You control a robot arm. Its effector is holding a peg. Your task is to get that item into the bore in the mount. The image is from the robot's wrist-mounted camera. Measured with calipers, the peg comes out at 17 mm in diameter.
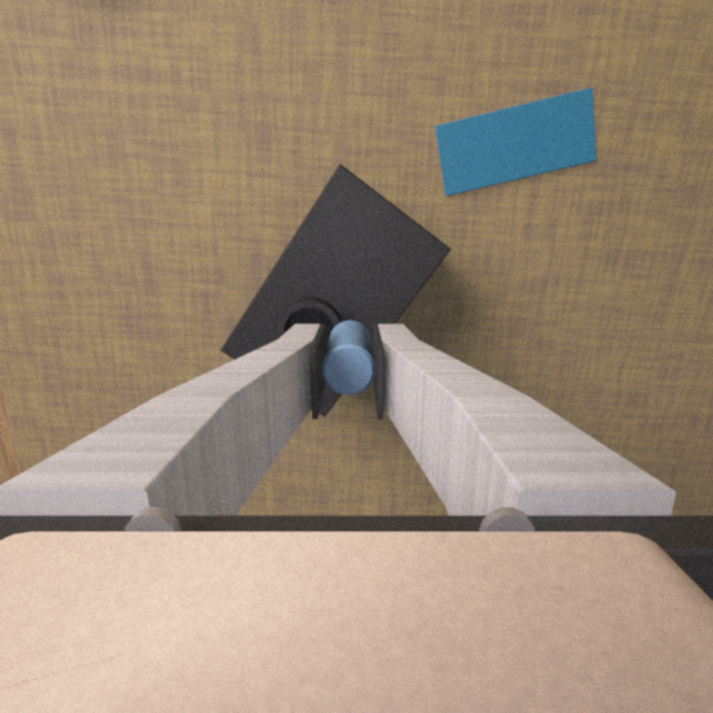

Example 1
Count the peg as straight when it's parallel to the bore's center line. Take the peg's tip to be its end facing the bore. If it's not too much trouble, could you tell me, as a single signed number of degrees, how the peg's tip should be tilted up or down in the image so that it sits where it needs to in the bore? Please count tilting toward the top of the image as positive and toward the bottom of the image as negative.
+2°

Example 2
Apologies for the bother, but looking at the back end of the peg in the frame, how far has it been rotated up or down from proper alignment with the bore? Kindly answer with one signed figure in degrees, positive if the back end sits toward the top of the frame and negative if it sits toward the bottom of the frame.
+2°

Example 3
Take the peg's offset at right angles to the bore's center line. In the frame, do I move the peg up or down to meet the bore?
up

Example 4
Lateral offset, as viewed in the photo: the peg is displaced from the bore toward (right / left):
Right
